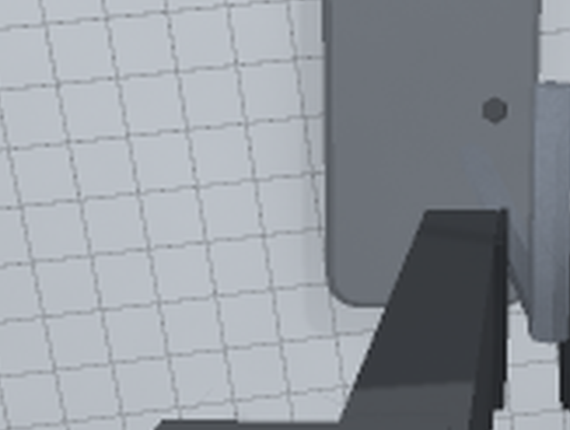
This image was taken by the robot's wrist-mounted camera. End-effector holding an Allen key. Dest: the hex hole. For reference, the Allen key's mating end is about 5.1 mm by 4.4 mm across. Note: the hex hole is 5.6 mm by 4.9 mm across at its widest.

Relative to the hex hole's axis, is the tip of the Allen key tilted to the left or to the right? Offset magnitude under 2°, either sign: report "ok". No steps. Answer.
left
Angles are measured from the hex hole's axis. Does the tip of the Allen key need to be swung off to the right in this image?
Yes.
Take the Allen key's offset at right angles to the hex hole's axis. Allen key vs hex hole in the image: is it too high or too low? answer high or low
low
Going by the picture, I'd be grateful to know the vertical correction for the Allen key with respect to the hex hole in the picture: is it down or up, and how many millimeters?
Up, 2.3 mm
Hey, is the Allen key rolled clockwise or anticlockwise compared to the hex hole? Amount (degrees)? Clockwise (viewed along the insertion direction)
Unclear from this view: somewhere between 27° clockwise and 8° anticlockwise. A closer look or another angle would help.
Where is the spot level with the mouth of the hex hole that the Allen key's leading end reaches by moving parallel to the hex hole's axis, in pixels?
(461, 122)
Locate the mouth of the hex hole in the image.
(494, 110)
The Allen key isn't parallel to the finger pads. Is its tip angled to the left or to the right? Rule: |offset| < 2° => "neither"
left
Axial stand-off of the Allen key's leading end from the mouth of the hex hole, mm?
Unclear when looking along the axis: about 25 to 53 mm. A side view would settle it.
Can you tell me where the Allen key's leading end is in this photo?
(472, 154)
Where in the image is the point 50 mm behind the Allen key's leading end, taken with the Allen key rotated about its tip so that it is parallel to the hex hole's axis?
(491, 213)
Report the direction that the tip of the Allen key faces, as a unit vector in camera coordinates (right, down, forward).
[-0.17, -0.33, 0.93]
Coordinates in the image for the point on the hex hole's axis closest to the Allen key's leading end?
(511, 141)
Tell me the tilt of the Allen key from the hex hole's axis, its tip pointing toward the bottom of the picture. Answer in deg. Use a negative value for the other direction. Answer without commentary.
-5
